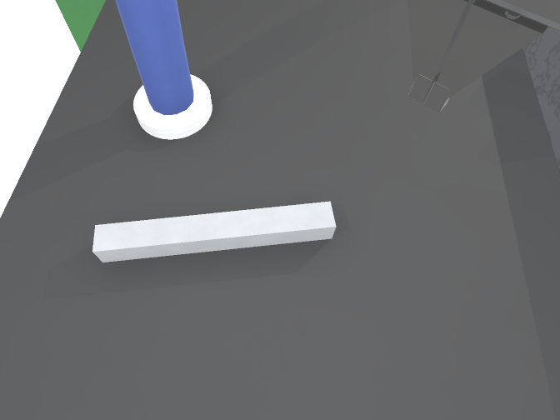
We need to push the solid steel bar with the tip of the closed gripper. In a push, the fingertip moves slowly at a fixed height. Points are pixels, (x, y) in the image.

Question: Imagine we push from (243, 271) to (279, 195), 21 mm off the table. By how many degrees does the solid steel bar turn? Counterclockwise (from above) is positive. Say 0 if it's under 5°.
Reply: 23
